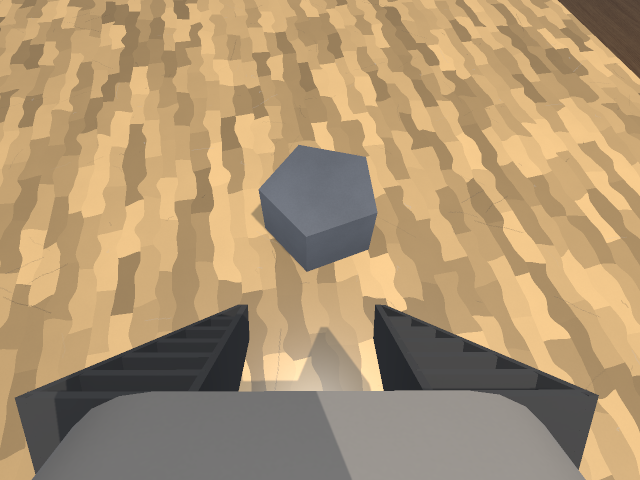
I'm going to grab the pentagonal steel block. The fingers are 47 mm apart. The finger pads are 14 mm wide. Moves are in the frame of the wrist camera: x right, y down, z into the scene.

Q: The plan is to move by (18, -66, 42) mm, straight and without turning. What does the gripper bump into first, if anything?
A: Nothing

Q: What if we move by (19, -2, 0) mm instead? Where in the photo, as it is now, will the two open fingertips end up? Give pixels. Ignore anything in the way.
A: (298, 317) and (423, 317)

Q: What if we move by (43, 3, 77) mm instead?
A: (347, 299) and (429, 299)

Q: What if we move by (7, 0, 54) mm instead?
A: (281, 299) and (372, 299)

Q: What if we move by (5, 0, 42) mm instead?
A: (274, 303) and (371, 303)
